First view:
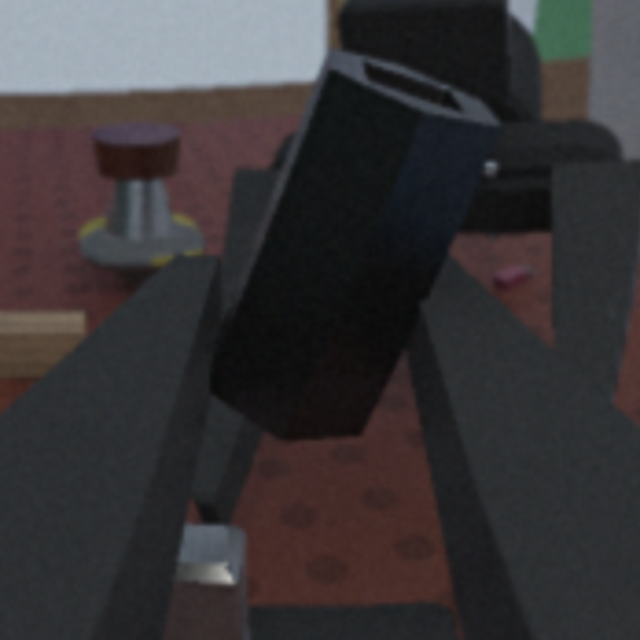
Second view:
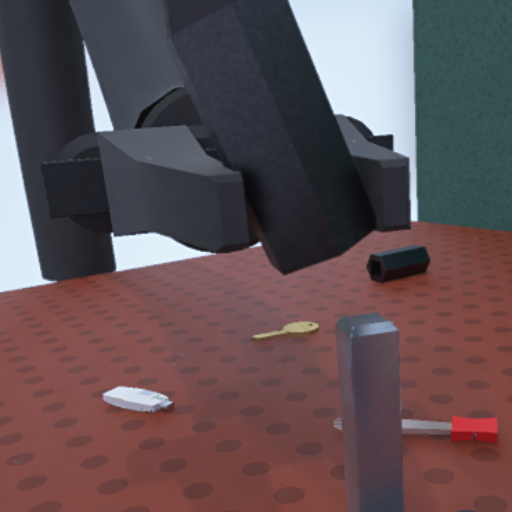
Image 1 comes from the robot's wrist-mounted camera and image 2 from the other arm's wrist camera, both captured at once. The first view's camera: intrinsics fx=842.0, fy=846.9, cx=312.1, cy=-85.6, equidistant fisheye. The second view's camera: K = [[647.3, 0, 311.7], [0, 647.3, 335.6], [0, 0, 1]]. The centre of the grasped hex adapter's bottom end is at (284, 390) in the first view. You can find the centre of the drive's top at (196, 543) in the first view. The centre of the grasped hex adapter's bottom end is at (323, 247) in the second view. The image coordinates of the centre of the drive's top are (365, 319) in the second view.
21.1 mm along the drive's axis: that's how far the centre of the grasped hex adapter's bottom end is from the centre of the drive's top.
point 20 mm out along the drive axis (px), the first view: (187, 437)
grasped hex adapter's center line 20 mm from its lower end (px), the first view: (333, 277)
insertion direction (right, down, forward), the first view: [0.00, 1.00, 0.00]
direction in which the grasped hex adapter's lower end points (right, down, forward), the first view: [-0.34, 0.94, 0.02]
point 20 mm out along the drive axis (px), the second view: (361, 238)
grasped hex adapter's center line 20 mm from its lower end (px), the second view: (285, 159)
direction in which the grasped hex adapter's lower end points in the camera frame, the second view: [0.40, 0.85, 0.34]
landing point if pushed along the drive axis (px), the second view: (330, 339)
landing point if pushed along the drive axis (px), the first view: (286, 499)

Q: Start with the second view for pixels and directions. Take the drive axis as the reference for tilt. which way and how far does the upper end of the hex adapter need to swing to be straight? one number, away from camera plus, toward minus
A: +5°

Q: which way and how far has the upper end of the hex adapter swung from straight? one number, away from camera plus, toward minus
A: -5°

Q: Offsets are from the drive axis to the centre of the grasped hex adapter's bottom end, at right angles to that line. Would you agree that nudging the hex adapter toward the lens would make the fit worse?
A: Yes

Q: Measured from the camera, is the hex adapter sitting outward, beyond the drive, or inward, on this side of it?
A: Inward

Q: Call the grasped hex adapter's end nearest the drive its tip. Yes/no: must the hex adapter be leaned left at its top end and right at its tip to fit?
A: no

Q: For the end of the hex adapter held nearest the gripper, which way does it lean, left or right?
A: left

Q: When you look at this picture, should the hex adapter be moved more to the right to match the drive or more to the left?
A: right

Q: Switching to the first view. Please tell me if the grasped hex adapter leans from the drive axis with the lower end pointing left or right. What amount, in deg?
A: 20 degrees left
